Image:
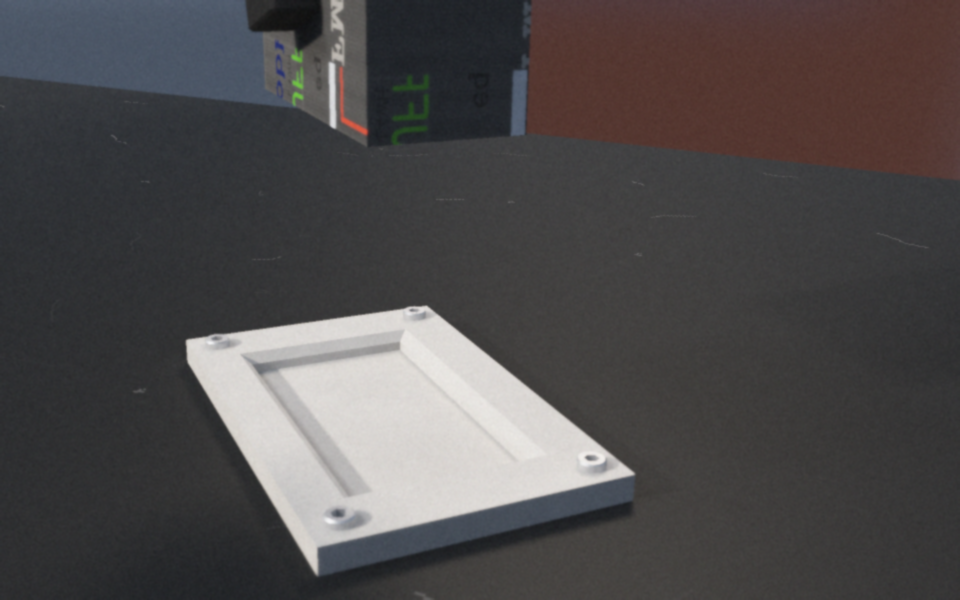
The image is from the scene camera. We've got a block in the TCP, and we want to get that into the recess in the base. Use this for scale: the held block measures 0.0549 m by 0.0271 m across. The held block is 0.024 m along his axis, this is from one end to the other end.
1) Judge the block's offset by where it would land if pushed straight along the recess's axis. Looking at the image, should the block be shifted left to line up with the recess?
Yes

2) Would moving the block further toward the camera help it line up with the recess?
No

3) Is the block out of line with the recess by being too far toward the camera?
Yes
